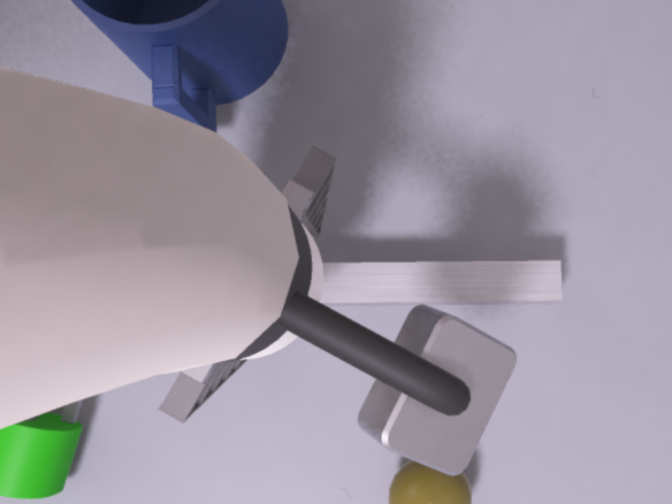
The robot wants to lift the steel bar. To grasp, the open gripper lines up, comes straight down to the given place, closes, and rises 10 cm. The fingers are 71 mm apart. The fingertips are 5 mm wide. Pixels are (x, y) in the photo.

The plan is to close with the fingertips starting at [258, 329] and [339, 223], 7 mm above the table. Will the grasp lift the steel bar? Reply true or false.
false
